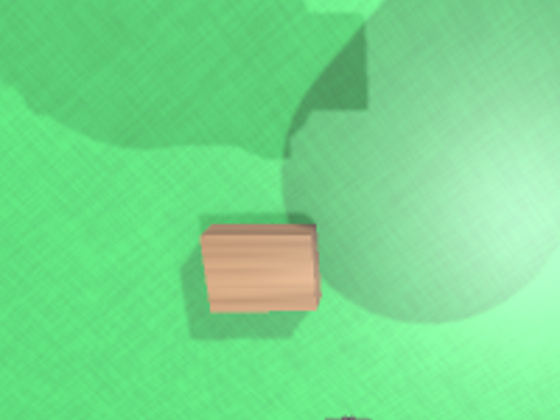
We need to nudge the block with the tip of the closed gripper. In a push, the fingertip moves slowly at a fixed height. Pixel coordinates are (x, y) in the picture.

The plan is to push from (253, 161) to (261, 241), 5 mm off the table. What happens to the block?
It slides along with almost no turn.
